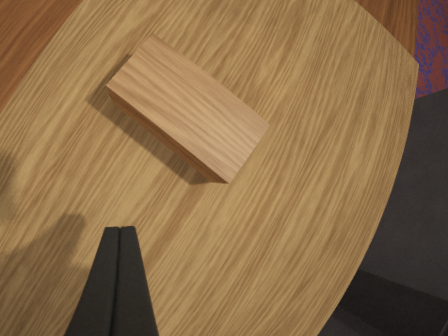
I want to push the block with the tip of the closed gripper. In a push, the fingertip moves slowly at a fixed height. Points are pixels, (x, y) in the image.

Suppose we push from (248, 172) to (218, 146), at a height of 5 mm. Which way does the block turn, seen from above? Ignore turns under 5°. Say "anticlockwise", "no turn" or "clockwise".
no turn
